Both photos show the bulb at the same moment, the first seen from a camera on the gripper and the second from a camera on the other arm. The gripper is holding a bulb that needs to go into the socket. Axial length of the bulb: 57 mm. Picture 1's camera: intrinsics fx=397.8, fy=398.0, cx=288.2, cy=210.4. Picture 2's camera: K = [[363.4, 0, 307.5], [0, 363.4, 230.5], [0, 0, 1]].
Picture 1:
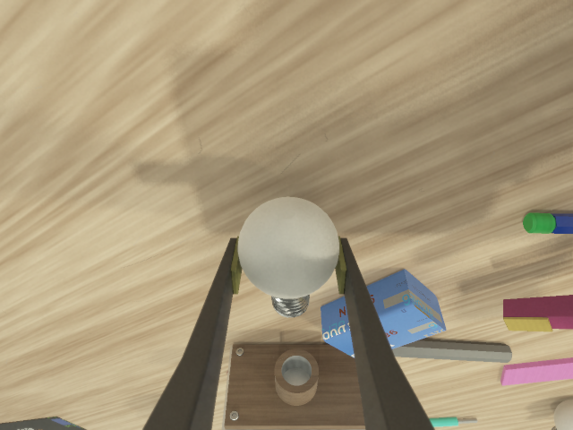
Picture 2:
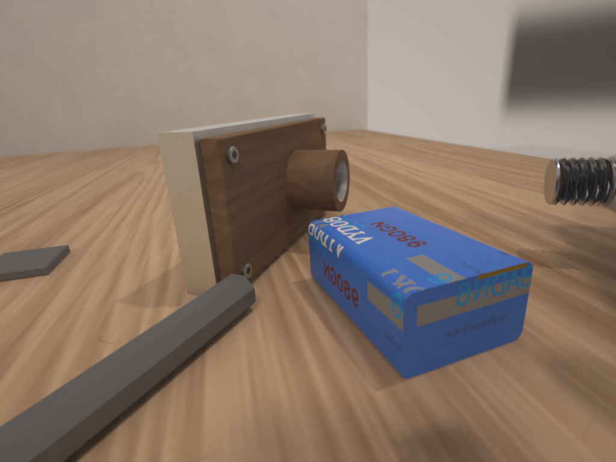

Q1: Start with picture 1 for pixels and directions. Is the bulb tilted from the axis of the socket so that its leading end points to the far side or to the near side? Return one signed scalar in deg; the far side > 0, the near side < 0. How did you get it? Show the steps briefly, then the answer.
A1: Leading end at (290, 301)
50 mm back along its center line: (287, 227)
If it were straight, that would be at (291, 225)
The difference has a component of 1.7 px to the near side
At about 2.11 px/mm, that's 1.7 / 2.11 = 0.8 mm
Its tail end leans asin(0.8 / 50) = 1° that way, so its leading end points to the far side
Answer: +1

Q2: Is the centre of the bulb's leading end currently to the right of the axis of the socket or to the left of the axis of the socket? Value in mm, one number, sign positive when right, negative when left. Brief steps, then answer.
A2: Leading end at (290, 301), socket at (296, 370)
Gap along the axis ≈ 76.1 mm
Pushed straight in, it lands at (290, 371)
Its miss has a component of 6.4 px left
Scale that way ≈ 1.72 px/mm
Offset = 6.4 / 1.72 = 3.7 mm
Answer: -3.7

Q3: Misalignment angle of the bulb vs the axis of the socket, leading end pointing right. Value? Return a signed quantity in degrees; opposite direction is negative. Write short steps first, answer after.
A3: Leading end at (290, 301)
50 mm back along its center line: (287, 227)
If it were straight, that would be at (291, 225)
The difference has a component of 3.2 px left
At about 2.83 px/mm, that's 3.2 / 2.83 = 1.1 mm
Its tail end leans asin(1.1 / 50) = 1° that way, so its leading end points right
Answer: +1

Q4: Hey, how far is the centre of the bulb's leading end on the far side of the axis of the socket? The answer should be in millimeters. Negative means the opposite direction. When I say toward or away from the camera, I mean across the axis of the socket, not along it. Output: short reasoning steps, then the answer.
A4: Picture 1: leading end at (290, 301), socket at (296, 370)
Picture 2: leading end at (549, 181), socket at (341, 181)
Let g be the gap along the axis, d the offset away from picture 1's camera, and s the offset to the right in picture 1
s ≈ -3.7 mm
In picture 1 it looks 28.1 mm out along the axis: 0.38 g + 0.92 d + 0.02 s = 28.1
In picture 2 it looks 74.2 mm out along the axis: 0.96 g + 0.05 d - 0.27 s = 74.2
Solving: g = 76.3 mm, d = -0.9 mm
Answer: -0.9

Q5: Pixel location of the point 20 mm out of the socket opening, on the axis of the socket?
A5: (297, 355)

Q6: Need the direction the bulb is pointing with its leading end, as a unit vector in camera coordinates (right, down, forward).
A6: [0.02, 0.69, 0.73]

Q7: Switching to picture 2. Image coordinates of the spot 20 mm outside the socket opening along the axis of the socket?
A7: (389, 182)

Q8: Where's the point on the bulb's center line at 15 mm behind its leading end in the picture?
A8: (600, 181)

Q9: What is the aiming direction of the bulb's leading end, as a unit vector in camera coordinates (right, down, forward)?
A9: [-0.94, -0.05, 0.34]

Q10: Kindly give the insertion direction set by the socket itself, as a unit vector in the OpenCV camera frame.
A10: [-0.93, -0.07, 0.35]

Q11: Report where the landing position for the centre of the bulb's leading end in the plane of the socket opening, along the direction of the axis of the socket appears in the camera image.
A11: (344, 177)
